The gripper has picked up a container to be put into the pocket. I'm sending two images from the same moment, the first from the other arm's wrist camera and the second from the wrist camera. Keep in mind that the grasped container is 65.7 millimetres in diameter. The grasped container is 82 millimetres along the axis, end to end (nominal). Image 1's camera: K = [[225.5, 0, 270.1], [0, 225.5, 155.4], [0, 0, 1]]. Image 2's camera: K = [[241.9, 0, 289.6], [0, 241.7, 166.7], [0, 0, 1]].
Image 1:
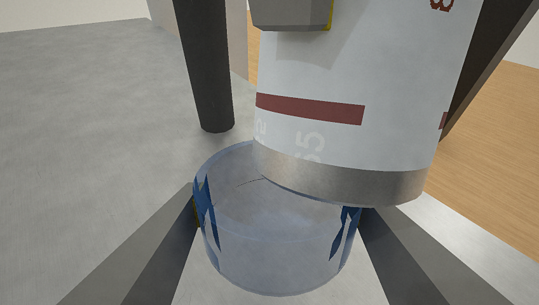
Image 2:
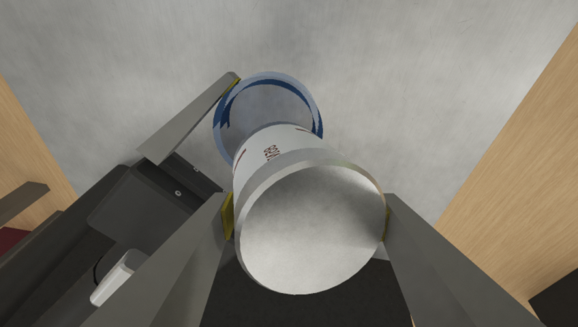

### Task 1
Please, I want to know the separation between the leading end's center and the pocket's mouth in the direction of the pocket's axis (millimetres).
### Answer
8.2 mm

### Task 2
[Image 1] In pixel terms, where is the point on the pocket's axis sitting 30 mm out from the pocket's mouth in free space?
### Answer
(279, 112)

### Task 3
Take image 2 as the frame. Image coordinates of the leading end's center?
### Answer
(279, 166)

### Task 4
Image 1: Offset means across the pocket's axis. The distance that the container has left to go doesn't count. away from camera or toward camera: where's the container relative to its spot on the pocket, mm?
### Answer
toward camera, 5.3 mm

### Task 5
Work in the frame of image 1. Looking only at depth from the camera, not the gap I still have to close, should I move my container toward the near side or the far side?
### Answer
Toward the far side.

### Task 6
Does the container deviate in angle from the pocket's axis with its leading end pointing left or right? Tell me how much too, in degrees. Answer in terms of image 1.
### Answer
left, 3°

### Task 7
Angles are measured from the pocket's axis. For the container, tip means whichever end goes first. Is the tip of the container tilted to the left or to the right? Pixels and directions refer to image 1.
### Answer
The tip is tilted to the left.

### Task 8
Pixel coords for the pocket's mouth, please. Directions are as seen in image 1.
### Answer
(278, 173)

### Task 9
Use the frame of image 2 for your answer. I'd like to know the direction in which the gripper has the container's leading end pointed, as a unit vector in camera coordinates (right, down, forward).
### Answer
[-0.22, -0.35, 0.91]

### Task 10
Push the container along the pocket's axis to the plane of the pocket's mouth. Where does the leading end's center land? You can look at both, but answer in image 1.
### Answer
(327, 185)

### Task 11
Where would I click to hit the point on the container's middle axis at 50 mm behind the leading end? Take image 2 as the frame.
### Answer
(297, 199)

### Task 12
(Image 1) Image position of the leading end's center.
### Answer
(329, 169)

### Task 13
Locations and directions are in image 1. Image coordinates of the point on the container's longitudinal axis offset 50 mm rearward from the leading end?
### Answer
(353, 37)

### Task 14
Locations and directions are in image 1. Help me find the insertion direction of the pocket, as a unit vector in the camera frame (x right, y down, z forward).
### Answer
[0.00, 0.86, 0.51]

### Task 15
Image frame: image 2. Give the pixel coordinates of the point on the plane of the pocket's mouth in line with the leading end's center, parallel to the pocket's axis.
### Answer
(280, 161)

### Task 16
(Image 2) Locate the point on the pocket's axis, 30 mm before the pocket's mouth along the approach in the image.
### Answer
(263, 150)

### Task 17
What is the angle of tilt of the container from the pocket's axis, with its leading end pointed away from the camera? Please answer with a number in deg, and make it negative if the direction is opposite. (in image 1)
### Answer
-14

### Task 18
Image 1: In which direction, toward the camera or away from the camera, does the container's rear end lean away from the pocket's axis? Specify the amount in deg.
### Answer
away, 14°

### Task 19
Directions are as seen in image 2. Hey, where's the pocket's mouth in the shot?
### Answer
(268, 134)
